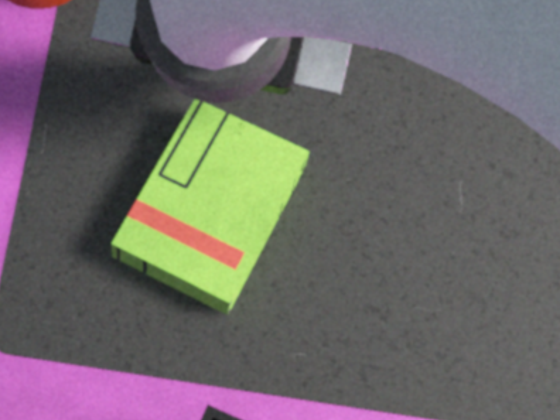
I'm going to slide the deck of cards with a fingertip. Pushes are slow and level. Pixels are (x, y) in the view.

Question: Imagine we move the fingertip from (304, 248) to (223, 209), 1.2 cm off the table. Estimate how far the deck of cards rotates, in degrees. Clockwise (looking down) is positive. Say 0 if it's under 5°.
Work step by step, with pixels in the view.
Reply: In the view, it goes mostly left.
The center of mass is at (211, 203).
The push's line passes through the center of mass.
Pushing left, through the center of mass, slides it with almost no turn.
Answer: 0
